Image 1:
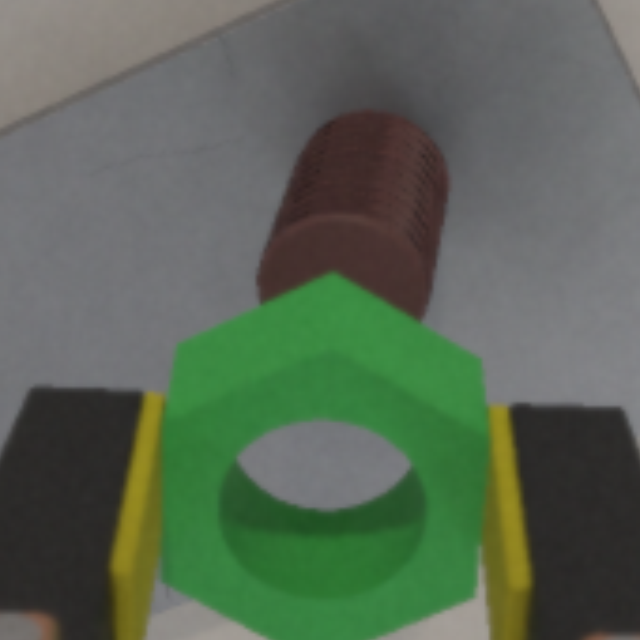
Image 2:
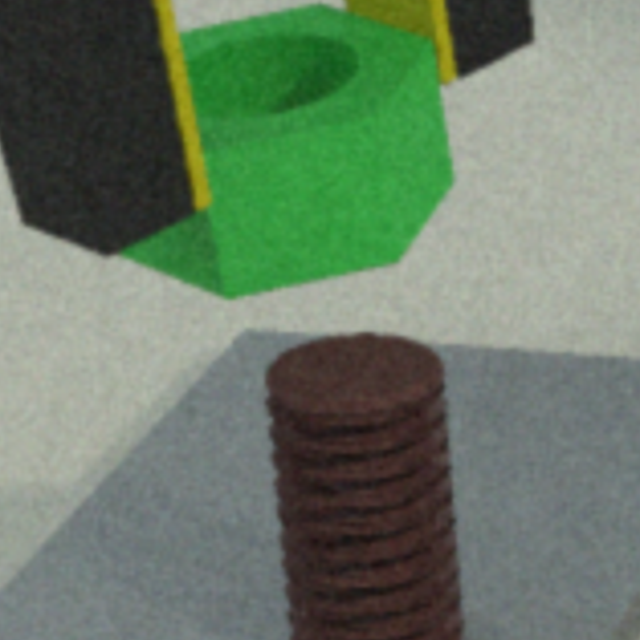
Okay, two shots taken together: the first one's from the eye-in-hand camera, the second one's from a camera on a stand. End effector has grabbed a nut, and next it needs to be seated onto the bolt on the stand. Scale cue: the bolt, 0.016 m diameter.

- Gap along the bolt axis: 11.6 mm
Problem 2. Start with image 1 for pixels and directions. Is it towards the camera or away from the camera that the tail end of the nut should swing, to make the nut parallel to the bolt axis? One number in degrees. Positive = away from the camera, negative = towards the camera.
1
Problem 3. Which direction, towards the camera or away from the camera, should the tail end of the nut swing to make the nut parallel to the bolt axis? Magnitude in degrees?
1 degree away
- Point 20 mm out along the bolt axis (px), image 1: (312, 403)
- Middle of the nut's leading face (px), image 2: (287, 221)
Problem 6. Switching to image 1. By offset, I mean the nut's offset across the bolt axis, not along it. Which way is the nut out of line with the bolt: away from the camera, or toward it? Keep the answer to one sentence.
It is out of line away from the camera.
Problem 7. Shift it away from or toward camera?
Toward
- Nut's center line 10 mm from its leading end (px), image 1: (323, 487)
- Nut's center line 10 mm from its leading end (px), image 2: (267, 114)
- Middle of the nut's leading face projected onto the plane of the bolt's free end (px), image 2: (299, 346)
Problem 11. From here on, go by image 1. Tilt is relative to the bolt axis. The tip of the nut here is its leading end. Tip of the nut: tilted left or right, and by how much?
Left by 6°
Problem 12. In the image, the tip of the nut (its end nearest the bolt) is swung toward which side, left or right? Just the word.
left
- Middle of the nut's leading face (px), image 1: (325, 426)
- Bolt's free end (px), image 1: (341, 294)
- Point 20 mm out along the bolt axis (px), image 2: (334, 146)
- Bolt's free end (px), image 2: (353, 366)
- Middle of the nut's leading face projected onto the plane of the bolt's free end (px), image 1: (341, 362)
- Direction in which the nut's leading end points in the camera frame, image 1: [0.03, -0.41, 0.91]
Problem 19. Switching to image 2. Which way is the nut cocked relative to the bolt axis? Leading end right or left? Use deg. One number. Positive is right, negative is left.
5
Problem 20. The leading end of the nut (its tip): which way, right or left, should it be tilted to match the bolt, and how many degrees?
Left, 5°
